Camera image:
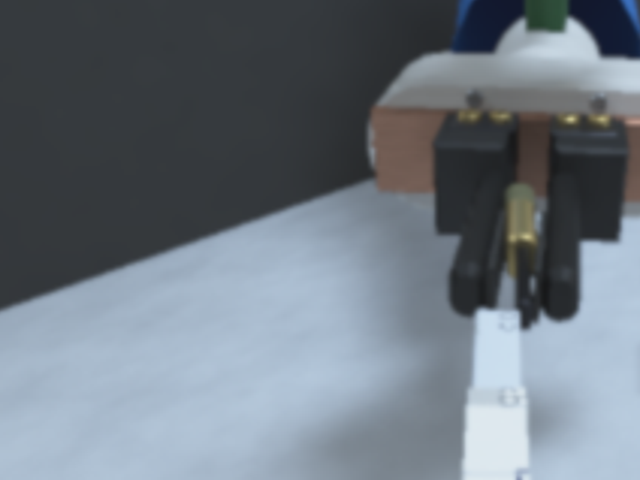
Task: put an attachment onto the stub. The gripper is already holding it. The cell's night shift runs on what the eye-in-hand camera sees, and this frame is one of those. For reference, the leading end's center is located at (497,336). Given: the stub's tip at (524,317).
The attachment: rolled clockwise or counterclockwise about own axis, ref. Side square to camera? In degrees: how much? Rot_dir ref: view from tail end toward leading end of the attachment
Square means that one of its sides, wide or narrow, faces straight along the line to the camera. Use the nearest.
0°

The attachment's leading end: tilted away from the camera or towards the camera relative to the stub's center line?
towards

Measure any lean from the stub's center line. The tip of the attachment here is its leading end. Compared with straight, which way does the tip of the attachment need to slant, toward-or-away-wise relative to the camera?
Away from the camera
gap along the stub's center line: 0.4 mm
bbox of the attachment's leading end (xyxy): [475, 309, 519, 361]

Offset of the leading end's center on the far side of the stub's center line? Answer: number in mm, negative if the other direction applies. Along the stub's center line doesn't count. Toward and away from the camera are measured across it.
3.4

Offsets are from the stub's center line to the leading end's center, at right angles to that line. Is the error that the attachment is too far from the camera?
Yes
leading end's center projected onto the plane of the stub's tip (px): (497,334)

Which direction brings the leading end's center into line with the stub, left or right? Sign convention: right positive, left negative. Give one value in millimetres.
4.8
